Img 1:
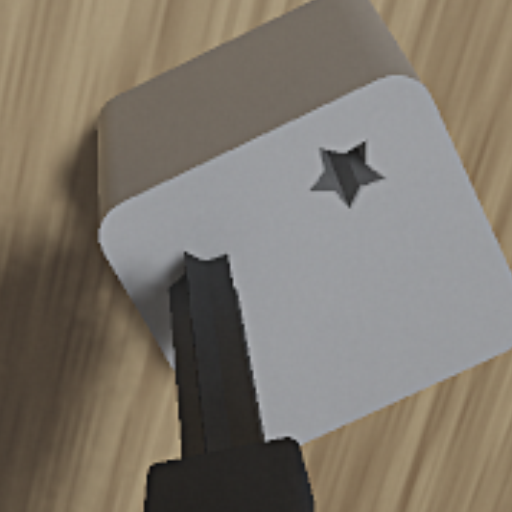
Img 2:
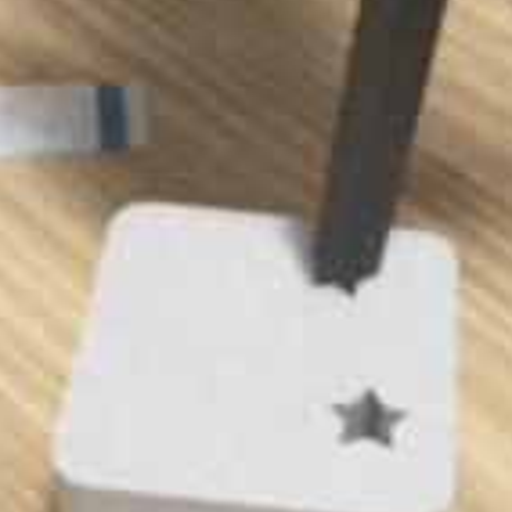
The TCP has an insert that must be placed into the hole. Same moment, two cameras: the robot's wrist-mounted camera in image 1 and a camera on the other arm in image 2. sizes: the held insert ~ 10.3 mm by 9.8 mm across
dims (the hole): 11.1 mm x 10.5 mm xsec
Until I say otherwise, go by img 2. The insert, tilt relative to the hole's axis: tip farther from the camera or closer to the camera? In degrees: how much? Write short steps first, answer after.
If it were straight, the insert would be seen about 46° from end-on
It's seen about 45° from end-on
Its rear end leans 46 - 45 = 1° closer to the camera, so its tip points farther from the camera
So: farther, 1 degree
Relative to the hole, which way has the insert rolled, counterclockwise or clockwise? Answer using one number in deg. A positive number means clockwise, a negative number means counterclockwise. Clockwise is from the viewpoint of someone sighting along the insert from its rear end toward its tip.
12
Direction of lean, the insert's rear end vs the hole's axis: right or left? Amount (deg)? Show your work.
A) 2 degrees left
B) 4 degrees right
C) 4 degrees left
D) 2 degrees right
Tip at (341, 273)
30 mm back along its center line: (378, 104)
If it were straight, that would be at (363, 102)
The difference has a component of 15.2 px right
At about 8.0 px/mm, that's 15.2 / 8.0 = 1.9 mm
Its rear end leans asin(1.9 / 30) = 4° that way, so its tip points left
So: B
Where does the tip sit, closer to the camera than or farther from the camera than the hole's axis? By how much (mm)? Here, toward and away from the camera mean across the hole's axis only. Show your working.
Img 2: tip at (341, 273), hole at (367, 417)
Img 1: tip at (203, 278), hole at (346, 174)
Let g be the gap along the axis, d the offset away from img 2's camera, and s the offset to the right in img 2
s ≈ -6.5 mm
In img 2 it looks 19.8 mm out along the axis: 0.63 g + 0.77 d + 0.02 s = 19.8
In img 1 it looks -25.5 mm across the axis (right is positive): -1.0 d - 0.01 s = -25.5
Solving: g = 0.4 mm, d = 25.6 mm
So: farther, 25.6 mm
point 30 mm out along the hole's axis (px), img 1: (391, 281)
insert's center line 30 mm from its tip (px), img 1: (218, 388)
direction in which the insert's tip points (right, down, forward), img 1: [-0.06, -0.31, 0.95]
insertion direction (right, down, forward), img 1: [-0.08, -0.36, 0.93]
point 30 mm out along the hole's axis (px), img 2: (396, 252)
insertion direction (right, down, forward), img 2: [-0.05, 0.60, 0.80]
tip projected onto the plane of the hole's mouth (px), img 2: (341, 275)
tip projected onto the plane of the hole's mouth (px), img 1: (203, 277)
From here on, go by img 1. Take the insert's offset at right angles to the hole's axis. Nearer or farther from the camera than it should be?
farther
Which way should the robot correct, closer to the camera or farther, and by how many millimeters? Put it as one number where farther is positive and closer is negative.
-10.0 mm
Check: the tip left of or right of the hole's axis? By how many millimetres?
left, 24.3 mm
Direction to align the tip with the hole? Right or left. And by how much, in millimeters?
right, 24.3 mm
